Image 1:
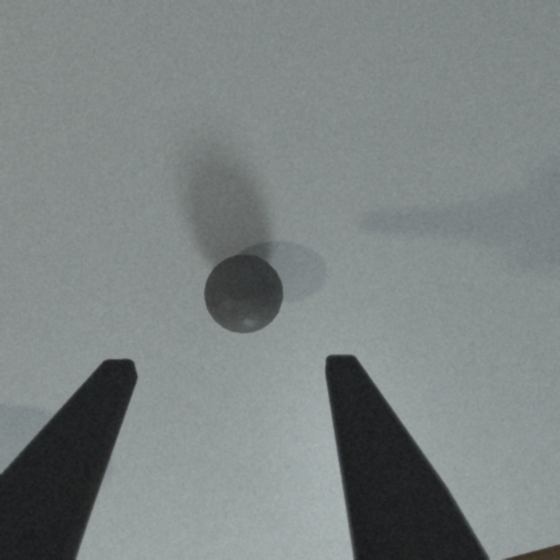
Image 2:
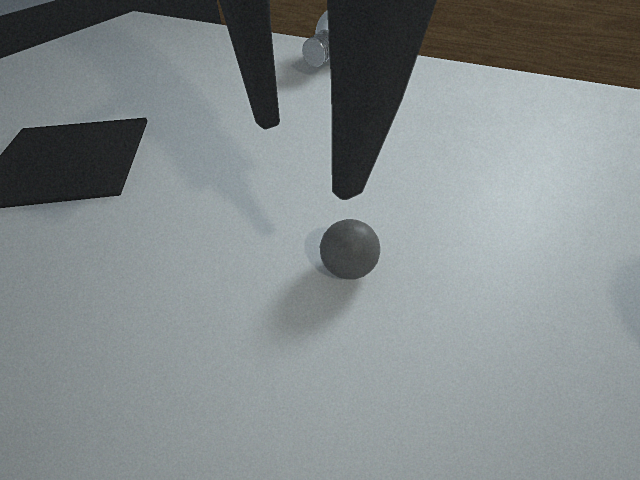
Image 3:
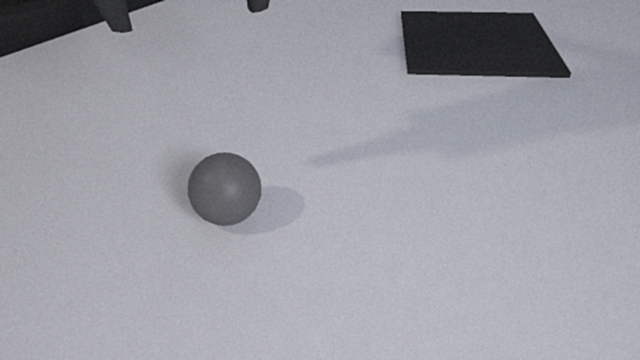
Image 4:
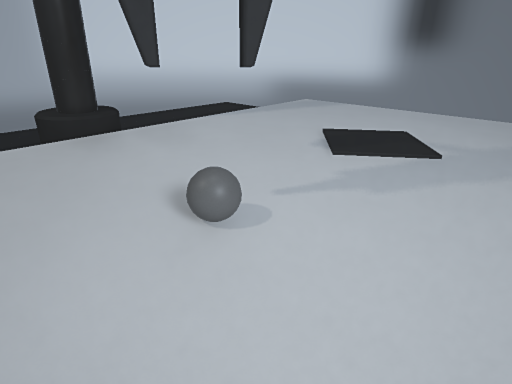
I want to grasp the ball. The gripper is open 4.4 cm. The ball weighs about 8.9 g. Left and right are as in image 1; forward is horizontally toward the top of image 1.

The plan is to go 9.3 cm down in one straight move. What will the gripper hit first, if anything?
The table
